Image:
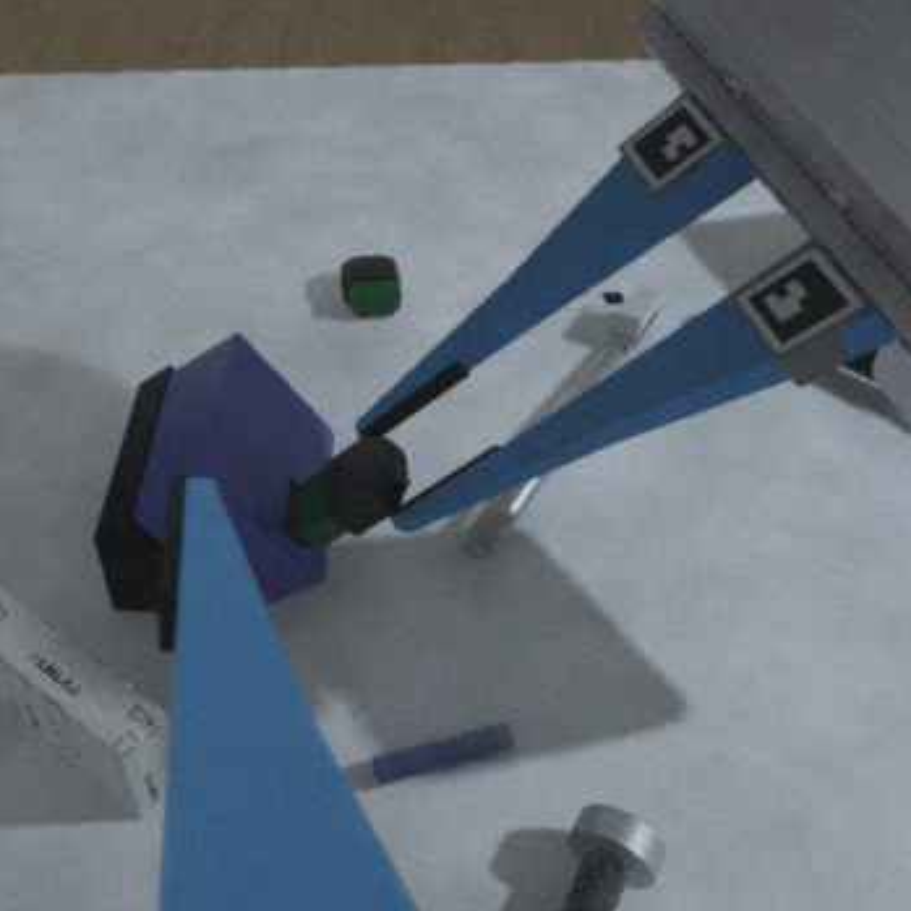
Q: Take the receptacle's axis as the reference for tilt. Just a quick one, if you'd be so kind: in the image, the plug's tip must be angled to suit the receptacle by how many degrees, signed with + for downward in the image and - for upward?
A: -10°
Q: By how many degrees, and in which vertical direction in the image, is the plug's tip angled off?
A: 10° down
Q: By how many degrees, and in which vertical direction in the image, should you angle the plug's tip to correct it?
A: 10° up
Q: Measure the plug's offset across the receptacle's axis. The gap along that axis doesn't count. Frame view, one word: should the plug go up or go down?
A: up
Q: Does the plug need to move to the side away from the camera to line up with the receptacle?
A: Yes
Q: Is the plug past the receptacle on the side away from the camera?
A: No
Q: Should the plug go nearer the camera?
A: No
